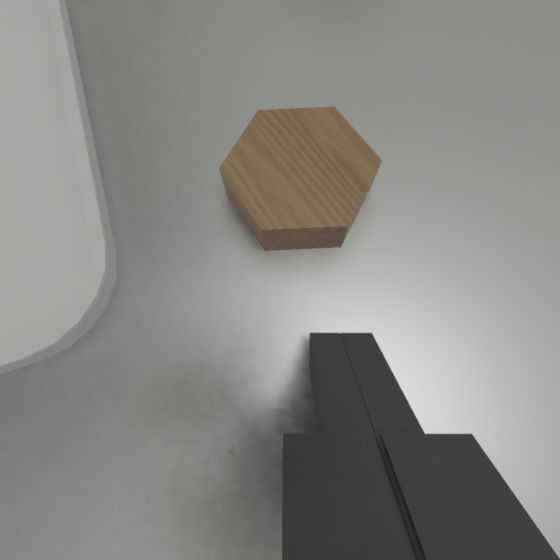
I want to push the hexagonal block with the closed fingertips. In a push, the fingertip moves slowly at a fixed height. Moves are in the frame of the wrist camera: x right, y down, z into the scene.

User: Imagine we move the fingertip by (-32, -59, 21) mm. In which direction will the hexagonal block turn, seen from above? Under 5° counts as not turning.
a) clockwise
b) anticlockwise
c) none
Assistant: a
